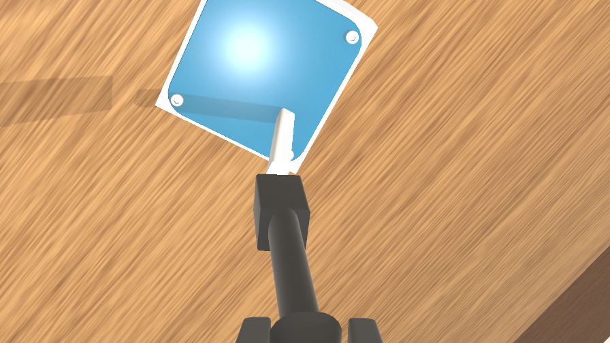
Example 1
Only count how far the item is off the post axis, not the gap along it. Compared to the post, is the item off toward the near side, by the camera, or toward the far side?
Toward the near side, 2.5 mm.

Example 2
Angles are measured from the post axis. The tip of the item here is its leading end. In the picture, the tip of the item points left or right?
left

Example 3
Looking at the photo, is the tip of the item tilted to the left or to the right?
To the left.

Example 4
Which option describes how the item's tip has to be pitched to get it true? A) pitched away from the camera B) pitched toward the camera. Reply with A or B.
A

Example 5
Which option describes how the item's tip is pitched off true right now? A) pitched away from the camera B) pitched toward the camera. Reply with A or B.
B

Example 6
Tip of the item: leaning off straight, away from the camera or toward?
Toward

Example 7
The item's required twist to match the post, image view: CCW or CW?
CW

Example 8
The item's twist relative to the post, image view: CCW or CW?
CCW

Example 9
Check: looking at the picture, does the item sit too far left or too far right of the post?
Too far right
